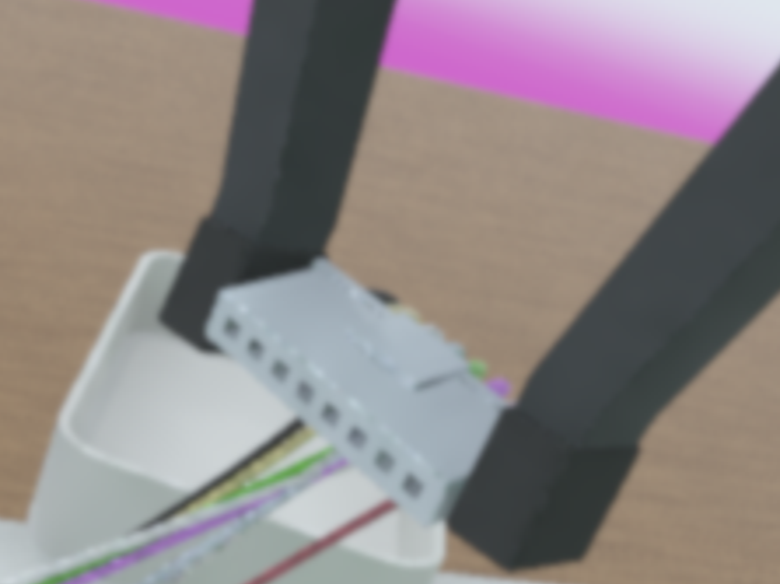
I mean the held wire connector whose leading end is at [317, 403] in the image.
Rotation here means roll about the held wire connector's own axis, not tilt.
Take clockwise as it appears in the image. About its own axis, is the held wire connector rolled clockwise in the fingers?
Yes
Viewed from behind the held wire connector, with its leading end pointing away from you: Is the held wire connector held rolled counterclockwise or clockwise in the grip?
Counterclockwise
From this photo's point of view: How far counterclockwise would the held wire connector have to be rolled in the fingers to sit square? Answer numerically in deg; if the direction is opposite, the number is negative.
7
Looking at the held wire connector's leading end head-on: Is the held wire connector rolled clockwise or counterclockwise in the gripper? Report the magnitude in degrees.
7° clockwise
